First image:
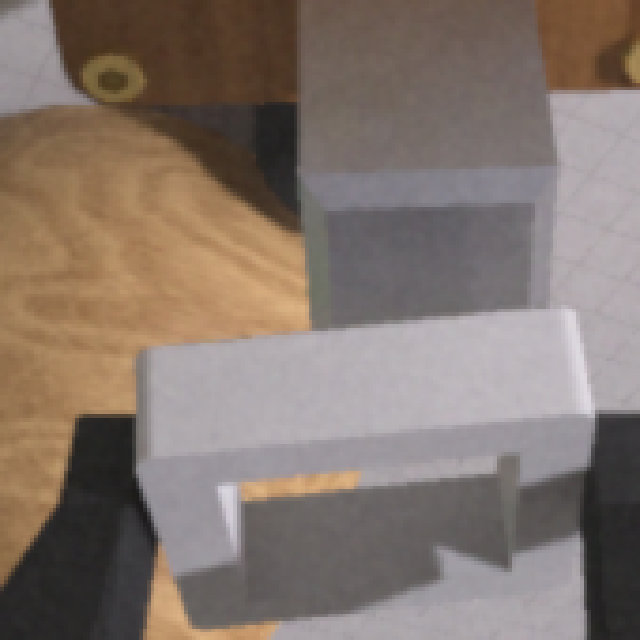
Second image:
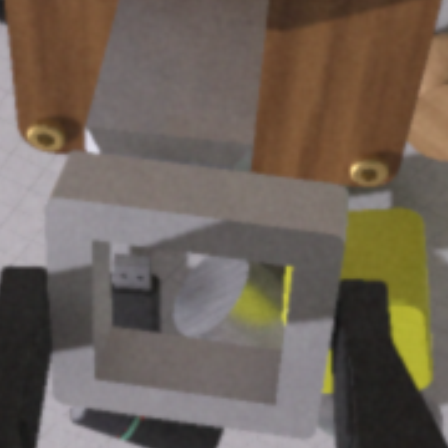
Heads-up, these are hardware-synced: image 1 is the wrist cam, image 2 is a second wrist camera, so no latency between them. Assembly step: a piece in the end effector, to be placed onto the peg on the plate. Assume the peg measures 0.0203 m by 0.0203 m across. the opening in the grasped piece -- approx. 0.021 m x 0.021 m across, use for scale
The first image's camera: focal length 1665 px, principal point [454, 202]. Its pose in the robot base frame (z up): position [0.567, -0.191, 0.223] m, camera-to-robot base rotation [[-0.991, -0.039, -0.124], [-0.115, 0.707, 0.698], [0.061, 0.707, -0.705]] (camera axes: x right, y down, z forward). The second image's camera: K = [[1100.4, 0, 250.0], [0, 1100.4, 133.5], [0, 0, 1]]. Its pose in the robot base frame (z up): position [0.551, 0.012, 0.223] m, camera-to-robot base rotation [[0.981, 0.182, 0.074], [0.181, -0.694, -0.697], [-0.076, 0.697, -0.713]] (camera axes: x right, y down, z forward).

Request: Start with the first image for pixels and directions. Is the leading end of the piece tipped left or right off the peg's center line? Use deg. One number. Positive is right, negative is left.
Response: -3
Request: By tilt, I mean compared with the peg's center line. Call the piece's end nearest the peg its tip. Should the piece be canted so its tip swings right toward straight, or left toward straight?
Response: Right
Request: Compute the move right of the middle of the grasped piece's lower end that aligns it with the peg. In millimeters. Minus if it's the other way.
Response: 5.7
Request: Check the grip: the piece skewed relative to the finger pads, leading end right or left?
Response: Left
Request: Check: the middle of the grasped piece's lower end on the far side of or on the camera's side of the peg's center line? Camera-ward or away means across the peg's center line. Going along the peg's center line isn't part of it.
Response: Far side
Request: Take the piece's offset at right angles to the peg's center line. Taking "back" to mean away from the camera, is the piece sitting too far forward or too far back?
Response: too far back
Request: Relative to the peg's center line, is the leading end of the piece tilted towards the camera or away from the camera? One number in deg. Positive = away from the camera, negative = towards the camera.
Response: -10
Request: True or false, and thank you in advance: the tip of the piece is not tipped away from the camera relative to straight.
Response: True
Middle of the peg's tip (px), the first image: [430, 277]
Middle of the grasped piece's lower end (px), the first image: [365, 427]
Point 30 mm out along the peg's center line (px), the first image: [452, 600]
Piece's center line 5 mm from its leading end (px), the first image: [370, 486]
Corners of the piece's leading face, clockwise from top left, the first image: [130, 346], [576, 301], [553, 492], [189, 532]
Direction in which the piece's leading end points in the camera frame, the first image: [-0.12, -0.81, 0.57]
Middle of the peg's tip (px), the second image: [165, 204]
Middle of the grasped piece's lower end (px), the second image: [200, 273]
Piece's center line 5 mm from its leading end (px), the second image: [193, 303]
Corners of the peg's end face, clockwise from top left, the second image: [99, 151], [234, 166], [226, 252], [101, 238]
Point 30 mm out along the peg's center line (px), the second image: [128, 414]
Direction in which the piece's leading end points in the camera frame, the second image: [0.12, -0.56, 0.82]
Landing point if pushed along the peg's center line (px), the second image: [211, 192]
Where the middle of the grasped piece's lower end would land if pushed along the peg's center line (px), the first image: [361, 304]
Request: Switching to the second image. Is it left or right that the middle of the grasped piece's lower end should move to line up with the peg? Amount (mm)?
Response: 5.5 mm left
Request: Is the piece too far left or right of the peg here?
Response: right
